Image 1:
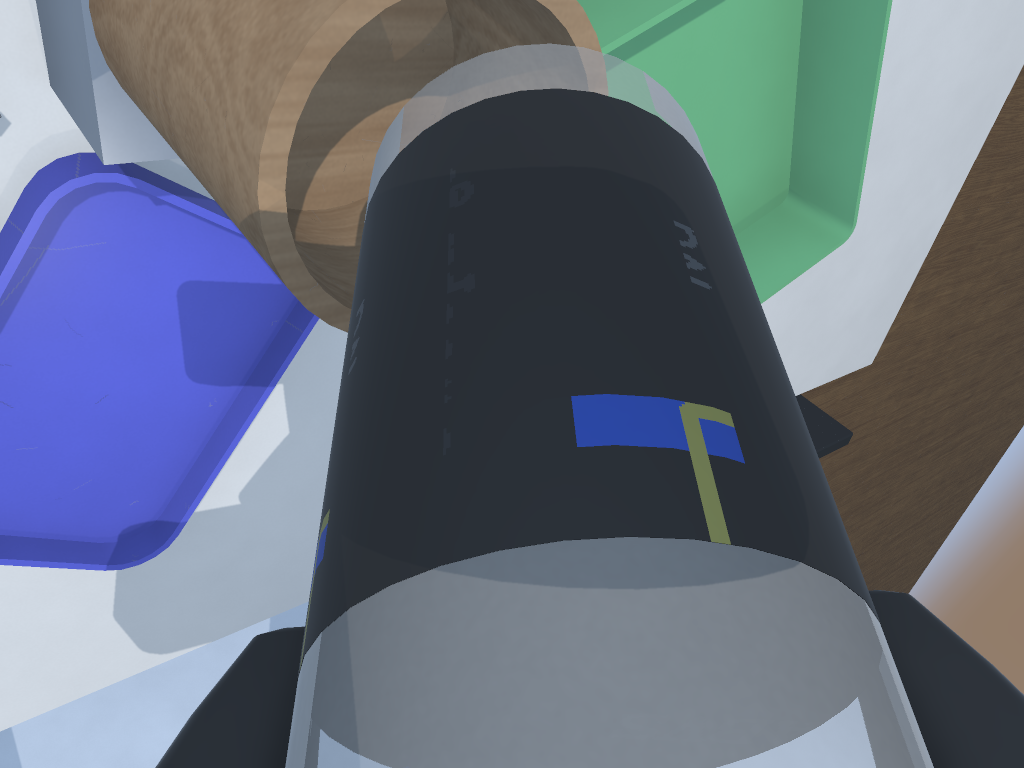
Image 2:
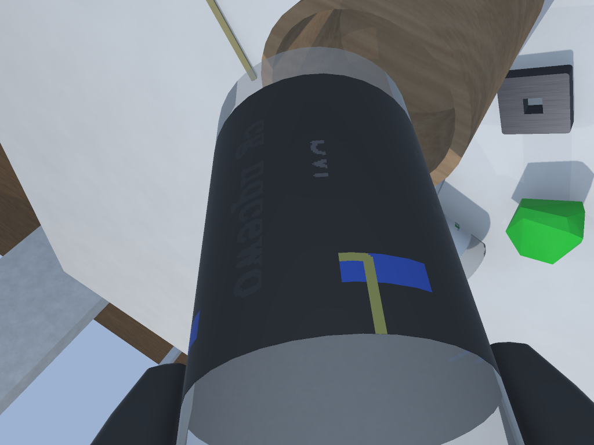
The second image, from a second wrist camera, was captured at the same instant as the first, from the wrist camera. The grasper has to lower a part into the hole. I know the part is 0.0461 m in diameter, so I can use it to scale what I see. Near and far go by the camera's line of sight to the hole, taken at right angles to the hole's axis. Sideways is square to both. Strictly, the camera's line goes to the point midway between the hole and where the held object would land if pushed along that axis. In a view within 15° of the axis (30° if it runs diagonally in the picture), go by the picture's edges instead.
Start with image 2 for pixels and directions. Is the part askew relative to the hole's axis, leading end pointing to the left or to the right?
left
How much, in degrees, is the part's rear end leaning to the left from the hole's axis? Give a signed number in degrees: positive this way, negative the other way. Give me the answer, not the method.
-26.4
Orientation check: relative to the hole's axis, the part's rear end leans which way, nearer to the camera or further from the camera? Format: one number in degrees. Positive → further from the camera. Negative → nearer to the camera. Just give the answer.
-20.1
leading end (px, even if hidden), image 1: [537, 199]
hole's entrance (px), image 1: [452, 170]
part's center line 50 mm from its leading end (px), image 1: [567, 490]
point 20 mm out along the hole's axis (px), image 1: [532, 231]
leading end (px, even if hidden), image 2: [312, 131]
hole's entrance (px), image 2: [356, 109]
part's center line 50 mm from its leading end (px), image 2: [329, 299]
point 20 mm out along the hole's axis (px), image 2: [319, 153]
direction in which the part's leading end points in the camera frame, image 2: [-0.04, -0.72, 0.69]
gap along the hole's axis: 14 mm
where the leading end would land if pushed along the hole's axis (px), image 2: [337, 102]
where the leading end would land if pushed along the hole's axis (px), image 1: [483, 160]
